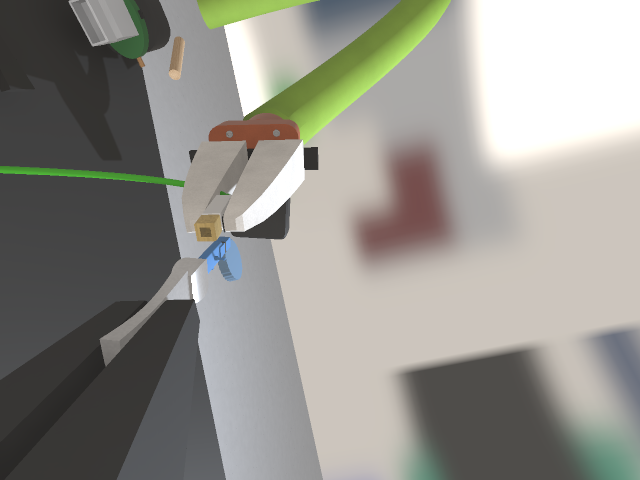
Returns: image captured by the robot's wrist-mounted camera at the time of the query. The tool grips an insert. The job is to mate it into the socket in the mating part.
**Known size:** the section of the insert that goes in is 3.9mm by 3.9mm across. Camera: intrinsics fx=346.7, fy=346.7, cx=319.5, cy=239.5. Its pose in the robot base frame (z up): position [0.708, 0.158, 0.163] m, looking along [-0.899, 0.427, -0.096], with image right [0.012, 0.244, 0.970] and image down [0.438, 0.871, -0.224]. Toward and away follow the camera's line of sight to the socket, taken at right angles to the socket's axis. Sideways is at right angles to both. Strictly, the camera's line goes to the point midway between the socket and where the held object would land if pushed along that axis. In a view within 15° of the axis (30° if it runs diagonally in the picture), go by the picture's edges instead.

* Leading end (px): [225, 241]
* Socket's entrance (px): [205, 232]
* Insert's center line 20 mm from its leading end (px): [205, 263]
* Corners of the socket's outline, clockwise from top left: [199, 227], [210, 227], [211, 237], [201, 237]
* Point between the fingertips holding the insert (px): [160, 309]
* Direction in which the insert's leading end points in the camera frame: [0.07, -0.36, 0.93]
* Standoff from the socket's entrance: 5.8 mm
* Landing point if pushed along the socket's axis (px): [228, 234]
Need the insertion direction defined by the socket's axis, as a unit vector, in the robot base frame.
[-1.00, 0.00, -0.01]
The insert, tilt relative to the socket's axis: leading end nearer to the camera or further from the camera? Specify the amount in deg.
1° further
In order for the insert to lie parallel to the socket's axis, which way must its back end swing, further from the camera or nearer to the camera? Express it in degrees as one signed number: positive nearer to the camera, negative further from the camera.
-1
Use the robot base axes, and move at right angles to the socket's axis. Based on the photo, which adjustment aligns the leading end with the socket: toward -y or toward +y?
-y
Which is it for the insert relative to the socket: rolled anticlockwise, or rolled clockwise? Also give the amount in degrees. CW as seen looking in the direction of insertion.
4° clockwise
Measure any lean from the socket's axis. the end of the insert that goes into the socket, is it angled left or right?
right
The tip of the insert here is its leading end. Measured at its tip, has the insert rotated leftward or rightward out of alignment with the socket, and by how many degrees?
Rightward, 7°
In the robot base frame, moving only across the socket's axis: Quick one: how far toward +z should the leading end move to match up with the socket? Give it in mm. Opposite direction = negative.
-8.5
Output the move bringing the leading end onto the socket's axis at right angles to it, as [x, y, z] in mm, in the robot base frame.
[0.1, -3.3, -8.5]
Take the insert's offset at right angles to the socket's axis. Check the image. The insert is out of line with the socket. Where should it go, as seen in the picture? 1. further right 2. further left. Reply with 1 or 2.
2
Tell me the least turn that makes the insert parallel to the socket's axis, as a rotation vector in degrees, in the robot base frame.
[0, -4, 6]
